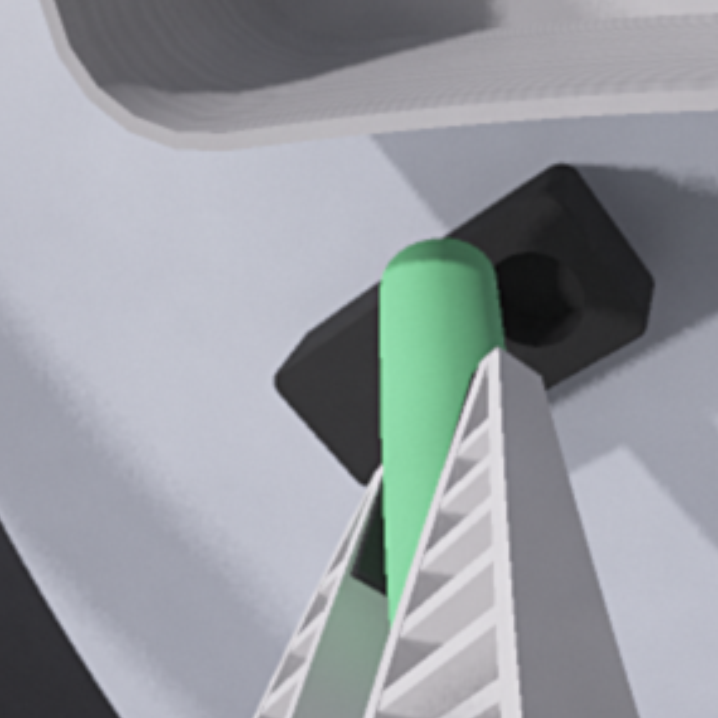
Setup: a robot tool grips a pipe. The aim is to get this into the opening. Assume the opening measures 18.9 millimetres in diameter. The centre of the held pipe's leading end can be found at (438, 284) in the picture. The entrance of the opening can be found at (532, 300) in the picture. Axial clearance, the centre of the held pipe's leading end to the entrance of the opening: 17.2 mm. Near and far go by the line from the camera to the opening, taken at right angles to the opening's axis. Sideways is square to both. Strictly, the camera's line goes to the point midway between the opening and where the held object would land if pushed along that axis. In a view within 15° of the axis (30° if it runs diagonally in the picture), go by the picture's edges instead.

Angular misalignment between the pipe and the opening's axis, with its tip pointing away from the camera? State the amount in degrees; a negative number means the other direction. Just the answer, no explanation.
-5.6

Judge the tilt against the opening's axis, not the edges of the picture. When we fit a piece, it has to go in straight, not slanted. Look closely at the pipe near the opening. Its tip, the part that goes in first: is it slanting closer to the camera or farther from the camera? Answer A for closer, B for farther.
A

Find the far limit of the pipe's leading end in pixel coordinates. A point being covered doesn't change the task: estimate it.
(416, 325)

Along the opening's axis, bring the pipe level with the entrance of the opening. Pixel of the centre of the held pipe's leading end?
(463, 244)

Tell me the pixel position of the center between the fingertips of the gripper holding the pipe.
(452, 427)

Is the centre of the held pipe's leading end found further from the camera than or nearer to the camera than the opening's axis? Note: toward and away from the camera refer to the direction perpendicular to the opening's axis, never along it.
Nearer

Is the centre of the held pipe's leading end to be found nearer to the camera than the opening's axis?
Yes

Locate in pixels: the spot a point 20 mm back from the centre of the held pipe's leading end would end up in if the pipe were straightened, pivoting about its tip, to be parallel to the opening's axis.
(402, 342)

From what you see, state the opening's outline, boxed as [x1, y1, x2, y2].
[481, 252, 584, 346]

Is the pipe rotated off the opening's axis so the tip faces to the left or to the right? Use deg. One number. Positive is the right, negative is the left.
-21.2

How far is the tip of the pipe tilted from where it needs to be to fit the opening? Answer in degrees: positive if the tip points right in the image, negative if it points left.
-21.2°

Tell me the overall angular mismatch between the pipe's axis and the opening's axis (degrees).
21.9
